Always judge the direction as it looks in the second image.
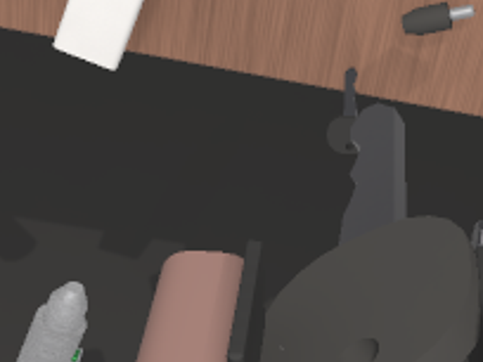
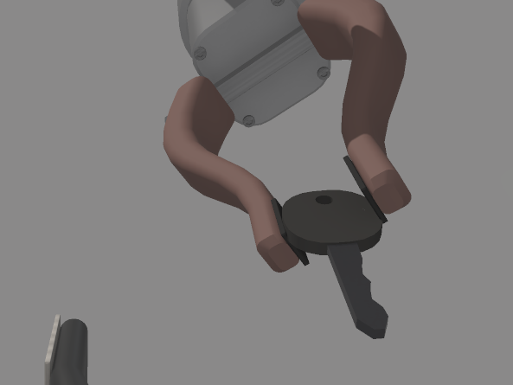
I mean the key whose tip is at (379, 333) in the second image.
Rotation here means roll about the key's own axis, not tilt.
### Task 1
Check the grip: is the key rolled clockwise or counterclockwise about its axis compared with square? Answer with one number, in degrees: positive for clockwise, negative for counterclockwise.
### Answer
30.7
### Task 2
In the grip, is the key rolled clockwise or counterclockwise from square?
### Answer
clockwise
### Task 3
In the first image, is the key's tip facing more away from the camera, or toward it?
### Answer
away
